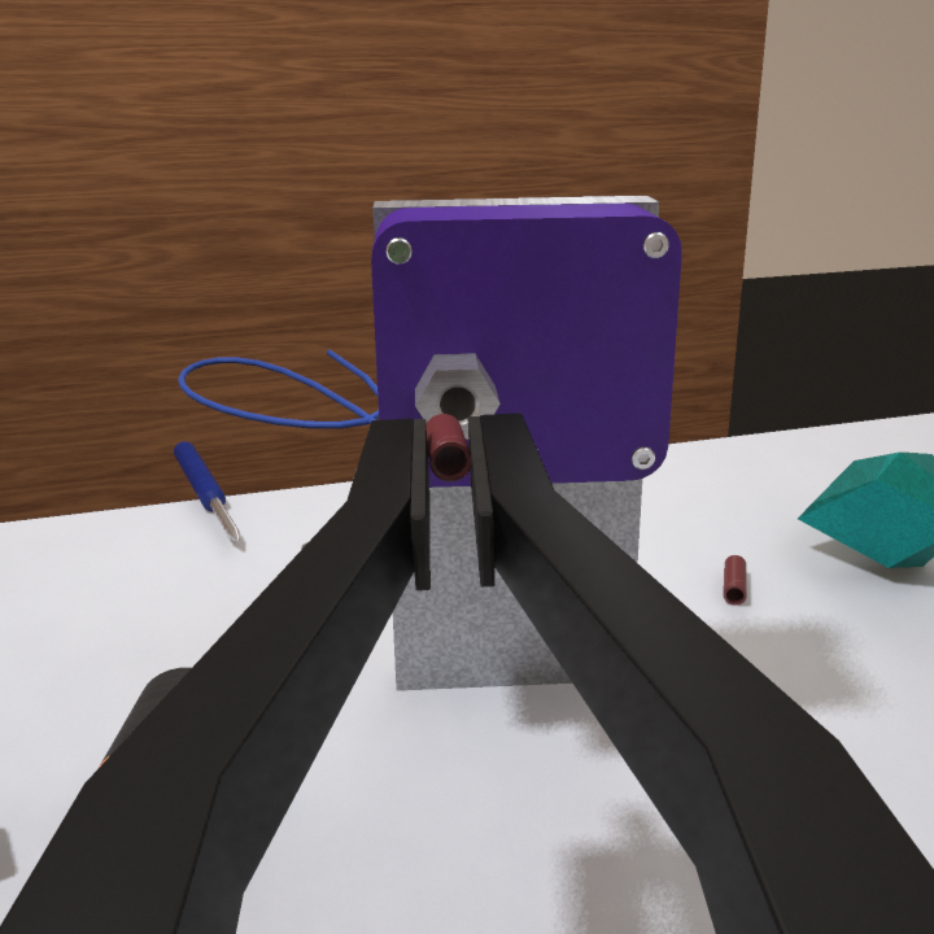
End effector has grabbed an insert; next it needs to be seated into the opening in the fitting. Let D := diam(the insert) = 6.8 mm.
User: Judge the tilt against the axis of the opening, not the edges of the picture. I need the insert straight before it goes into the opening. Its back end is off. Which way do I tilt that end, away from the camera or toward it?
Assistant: Away from the camera.

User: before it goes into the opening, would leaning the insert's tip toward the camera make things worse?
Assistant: no

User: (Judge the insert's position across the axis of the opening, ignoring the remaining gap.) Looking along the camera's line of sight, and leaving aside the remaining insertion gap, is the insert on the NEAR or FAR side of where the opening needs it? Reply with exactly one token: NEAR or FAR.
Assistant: NEAR

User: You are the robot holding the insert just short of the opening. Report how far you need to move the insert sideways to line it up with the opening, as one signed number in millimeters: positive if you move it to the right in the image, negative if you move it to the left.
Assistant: +3.3 mm

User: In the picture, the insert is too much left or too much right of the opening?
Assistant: Too much left

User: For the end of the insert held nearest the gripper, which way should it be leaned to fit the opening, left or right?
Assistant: left

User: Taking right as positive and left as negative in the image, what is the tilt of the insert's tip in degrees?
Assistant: -2.5°

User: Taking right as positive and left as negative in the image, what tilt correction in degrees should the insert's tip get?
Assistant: 2.5°
